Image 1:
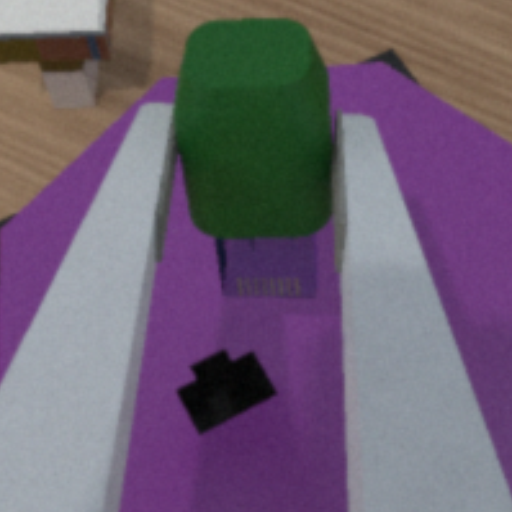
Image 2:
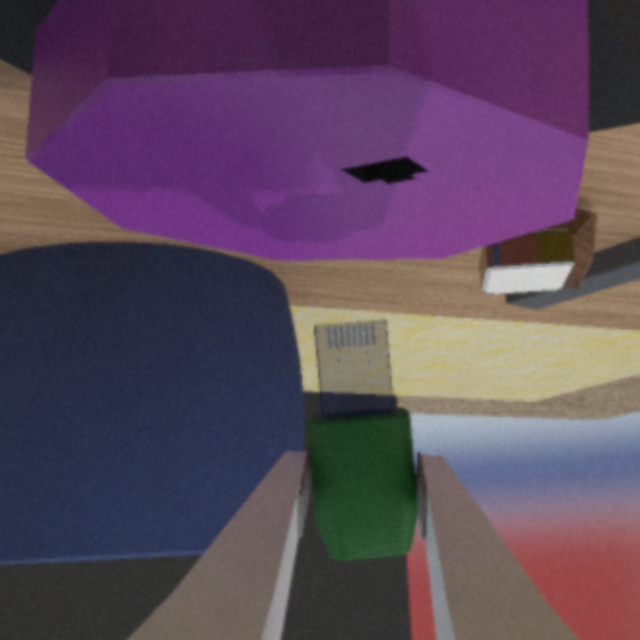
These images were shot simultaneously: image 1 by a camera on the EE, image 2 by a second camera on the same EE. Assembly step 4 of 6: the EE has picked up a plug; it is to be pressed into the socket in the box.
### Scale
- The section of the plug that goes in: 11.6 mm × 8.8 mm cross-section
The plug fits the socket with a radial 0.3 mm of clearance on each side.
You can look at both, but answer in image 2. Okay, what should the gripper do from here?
Tilt the plug's tail end 7° left and 11° towards the camera, pivoting on its tip. Twist it 32° counterclockwise, as seen from its tail end. Shift the plug 5 mm right and 6 mm towards the camera. Then guide it straight in.
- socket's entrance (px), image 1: [226, 392]
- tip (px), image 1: [271, 276]
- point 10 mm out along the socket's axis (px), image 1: [227, 363]
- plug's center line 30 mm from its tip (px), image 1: [252, 104]
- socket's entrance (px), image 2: [384, 170]
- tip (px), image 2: [350, 322]
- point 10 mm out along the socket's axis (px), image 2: [383, 230]
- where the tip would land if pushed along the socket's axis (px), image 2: [354, 181]
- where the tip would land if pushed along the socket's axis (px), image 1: [263, 354]
